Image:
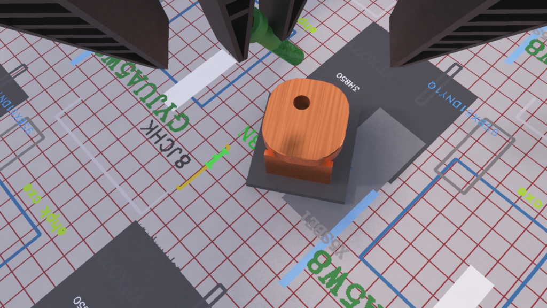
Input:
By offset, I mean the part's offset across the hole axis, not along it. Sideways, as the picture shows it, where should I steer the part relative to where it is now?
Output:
Further right

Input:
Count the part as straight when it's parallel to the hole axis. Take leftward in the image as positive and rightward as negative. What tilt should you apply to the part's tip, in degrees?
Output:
21°

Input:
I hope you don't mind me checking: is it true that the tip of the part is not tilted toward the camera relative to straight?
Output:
Yes

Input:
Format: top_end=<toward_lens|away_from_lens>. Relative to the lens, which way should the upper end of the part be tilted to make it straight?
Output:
top_end=away_from_lens

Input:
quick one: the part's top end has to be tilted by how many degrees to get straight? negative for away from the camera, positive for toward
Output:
-22°
